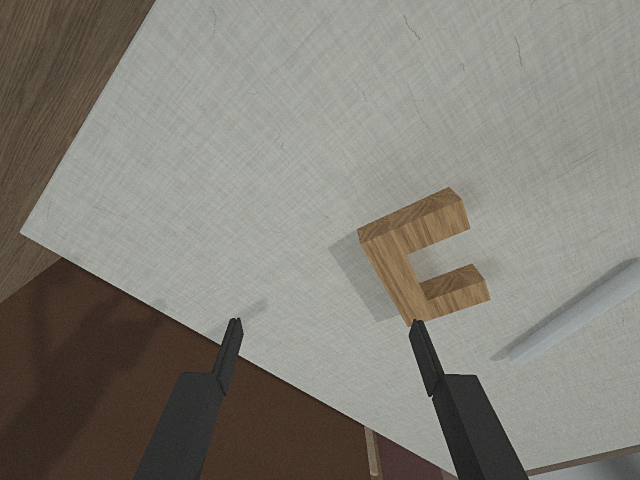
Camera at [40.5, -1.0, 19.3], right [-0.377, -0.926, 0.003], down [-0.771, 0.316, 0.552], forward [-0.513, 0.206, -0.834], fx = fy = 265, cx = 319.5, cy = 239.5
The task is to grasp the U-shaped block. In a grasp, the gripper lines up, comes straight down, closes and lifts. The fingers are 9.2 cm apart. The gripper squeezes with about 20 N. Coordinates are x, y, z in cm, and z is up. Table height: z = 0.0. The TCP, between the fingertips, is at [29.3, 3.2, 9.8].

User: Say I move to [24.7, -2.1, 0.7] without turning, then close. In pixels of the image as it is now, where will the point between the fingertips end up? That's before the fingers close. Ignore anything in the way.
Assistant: [399, 257]

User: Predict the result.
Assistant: It's held firmly, and lifts cleanly.

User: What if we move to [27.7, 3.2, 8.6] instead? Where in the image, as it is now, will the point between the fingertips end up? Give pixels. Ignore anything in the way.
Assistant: [335, 325]

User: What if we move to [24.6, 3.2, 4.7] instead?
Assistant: [346, 308]
